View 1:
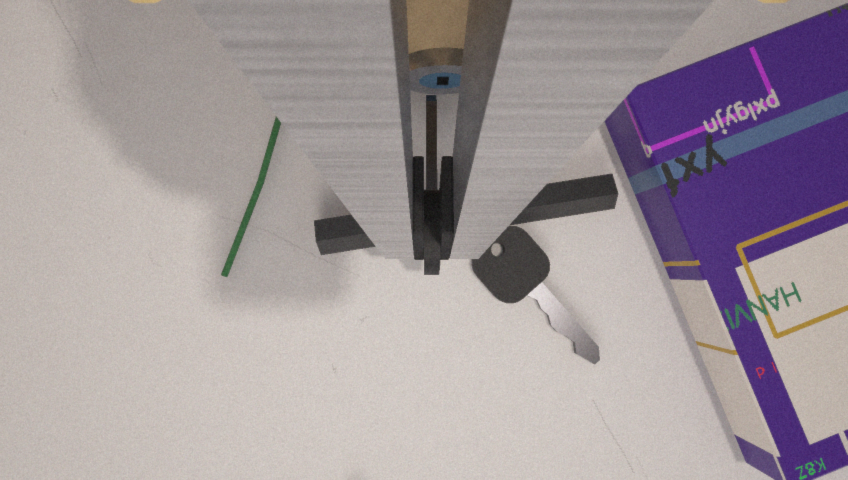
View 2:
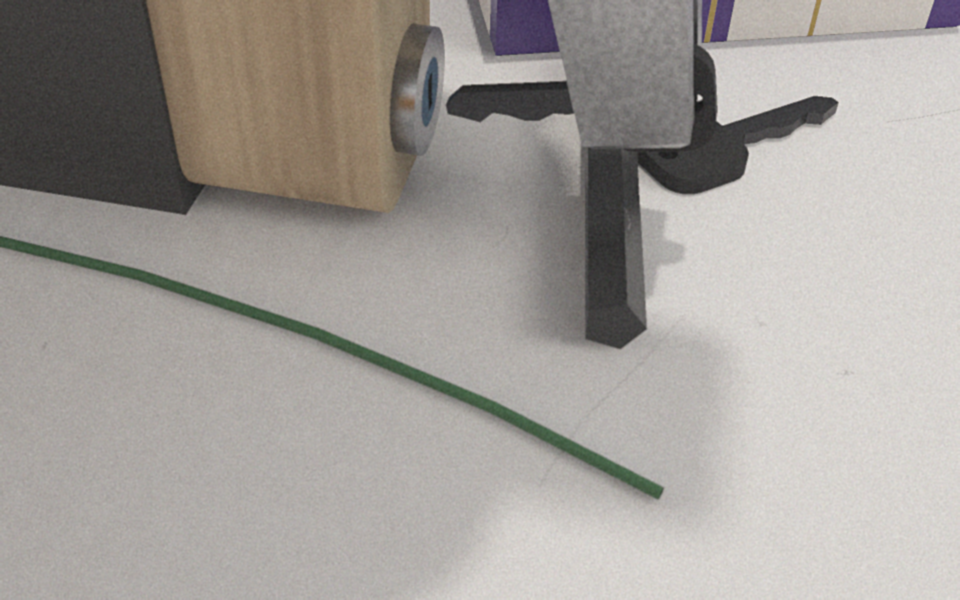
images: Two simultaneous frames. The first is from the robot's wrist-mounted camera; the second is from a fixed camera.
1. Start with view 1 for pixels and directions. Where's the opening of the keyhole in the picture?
(442, 80)
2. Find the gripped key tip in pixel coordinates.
(431, 96)
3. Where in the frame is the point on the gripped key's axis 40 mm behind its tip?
(431, 243)
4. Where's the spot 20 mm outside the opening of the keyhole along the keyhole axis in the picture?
(443, 156)
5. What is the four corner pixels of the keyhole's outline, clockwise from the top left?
(437, 76), (449, 76), (448, 85), (436, 85)
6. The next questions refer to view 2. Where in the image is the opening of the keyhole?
(430, 91)
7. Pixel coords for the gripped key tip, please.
(448, 105)
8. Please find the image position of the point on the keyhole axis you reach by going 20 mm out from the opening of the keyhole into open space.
(538, 107)
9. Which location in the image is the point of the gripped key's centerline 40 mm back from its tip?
(673, 97)
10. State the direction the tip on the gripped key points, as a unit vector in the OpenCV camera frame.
[-0.96, -0.02, 0.29]
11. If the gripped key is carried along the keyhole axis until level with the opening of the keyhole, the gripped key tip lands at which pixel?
(425, 102)
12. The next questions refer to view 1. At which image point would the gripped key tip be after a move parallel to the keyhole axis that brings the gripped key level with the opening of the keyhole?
(431, 81)
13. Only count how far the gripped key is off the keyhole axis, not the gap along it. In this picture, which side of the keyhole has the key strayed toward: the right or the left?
It has strayed toward the left.
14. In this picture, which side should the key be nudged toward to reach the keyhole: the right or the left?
It should be nudged toward the right.
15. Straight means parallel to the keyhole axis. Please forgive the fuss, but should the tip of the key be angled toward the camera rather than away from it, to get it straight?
Yes
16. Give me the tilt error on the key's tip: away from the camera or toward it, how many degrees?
Away from the camera, 12°
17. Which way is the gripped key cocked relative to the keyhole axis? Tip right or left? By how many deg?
0°
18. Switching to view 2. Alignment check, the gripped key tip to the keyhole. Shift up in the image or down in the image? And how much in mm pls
Up, 2 mm
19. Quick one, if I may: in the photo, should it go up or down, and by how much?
Up, 2 mm
